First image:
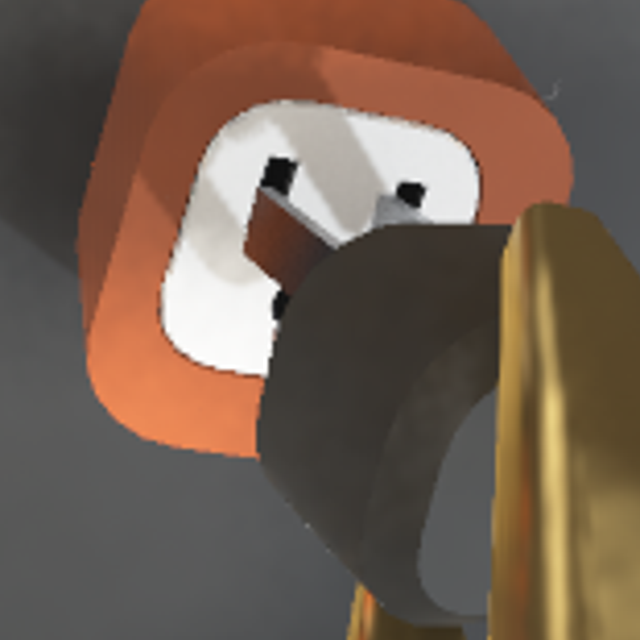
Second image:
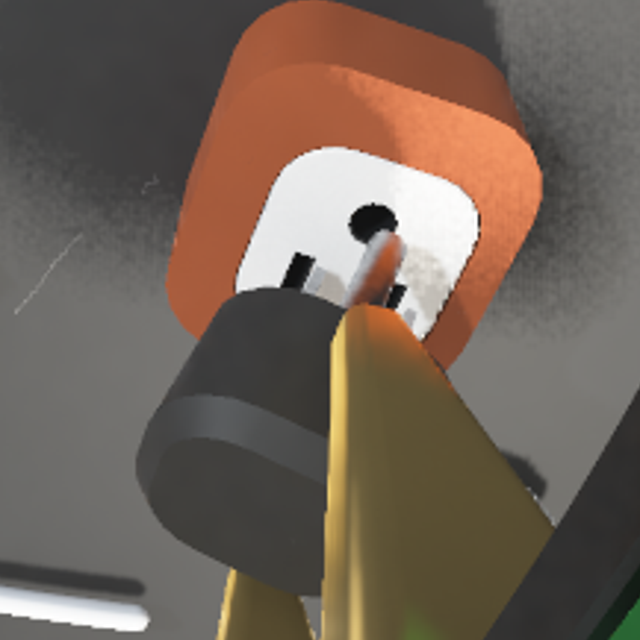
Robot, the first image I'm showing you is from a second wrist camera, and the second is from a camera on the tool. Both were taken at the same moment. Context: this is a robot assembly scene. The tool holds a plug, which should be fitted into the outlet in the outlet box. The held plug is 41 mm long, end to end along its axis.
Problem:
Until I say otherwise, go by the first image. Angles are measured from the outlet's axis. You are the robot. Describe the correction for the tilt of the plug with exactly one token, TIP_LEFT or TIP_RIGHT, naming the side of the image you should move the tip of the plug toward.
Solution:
TIP_RIGHT
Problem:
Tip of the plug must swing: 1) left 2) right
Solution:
2
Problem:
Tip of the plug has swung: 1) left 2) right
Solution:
1
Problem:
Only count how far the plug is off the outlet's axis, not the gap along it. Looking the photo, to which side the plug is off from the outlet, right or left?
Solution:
Left
